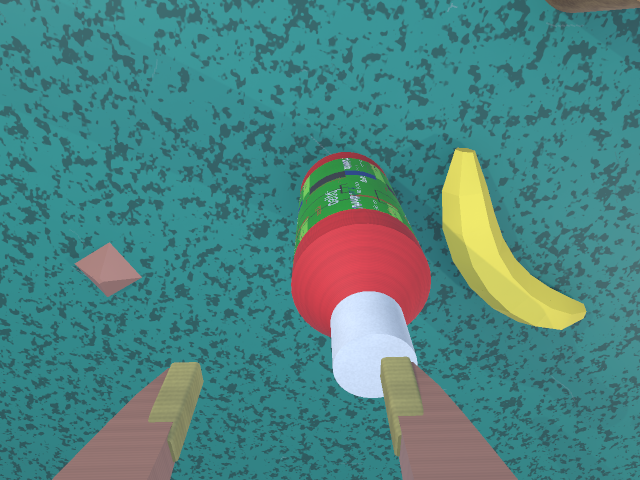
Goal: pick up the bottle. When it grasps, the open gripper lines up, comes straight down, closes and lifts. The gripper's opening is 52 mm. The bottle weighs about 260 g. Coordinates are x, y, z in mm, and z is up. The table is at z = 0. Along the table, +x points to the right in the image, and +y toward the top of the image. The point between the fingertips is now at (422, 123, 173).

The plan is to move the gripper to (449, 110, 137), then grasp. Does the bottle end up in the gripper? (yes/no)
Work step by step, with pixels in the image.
Open fingertips: (299, 326) and (435, 323)
Their height above the table: 137 mm
Way in: clear.
The fingers overlap it by 24 mm from their tips.
Width at the pads: 27 mm
Once gripped, the pads press on it head-on.
Weight: about 260 g
Center of mass: (352, 239), 1 mm horizontally from the middle of where it's gripped
The pads can hold that.
Answer: yes
